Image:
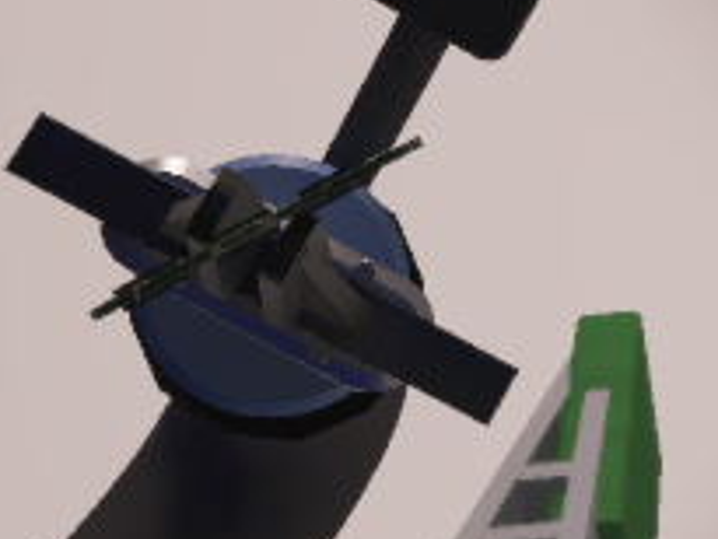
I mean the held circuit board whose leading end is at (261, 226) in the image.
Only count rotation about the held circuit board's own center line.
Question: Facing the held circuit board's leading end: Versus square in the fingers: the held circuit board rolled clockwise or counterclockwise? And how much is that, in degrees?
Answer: Clockwise, 31 degrees
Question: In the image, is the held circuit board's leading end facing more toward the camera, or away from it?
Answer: Toward
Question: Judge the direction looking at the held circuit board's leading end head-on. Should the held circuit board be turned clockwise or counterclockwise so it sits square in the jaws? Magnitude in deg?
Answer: Counterclockwise, 31 degrees
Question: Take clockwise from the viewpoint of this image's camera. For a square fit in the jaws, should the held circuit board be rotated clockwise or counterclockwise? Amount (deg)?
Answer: Counterclockwise, 31 degrees
